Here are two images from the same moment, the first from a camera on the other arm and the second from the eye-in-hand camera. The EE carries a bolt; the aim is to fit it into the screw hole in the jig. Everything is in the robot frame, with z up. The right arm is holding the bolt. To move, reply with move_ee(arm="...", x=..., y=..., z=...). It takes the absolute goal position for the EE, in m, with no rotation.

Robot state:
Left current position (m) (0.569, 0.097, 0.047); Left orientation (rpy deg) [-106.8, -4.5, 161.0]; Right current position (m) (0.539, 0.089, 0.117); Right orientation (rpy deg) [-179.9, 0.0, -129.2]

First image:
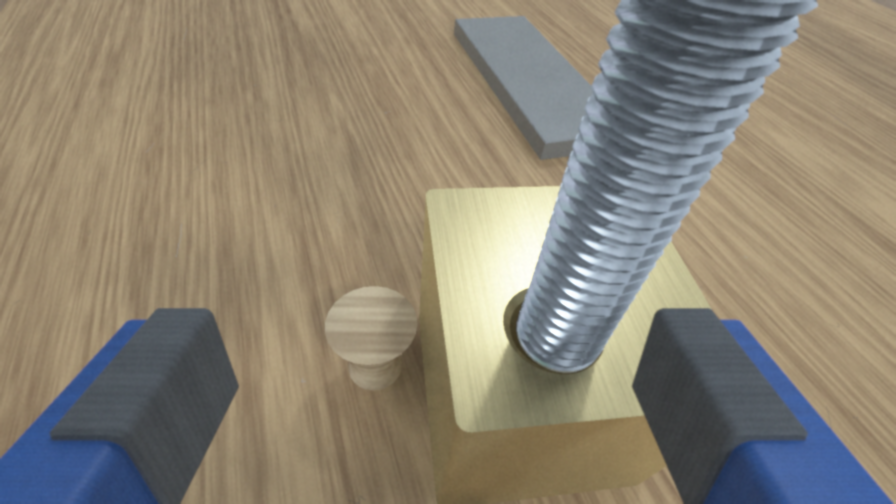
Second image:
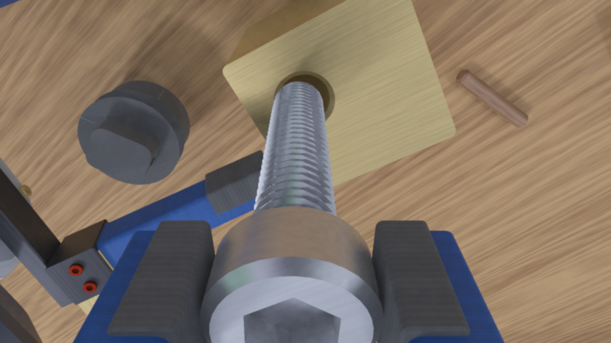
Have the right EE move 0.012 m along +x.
move_ee(arm="right", x=0.551, y=0.089, z=0.117)
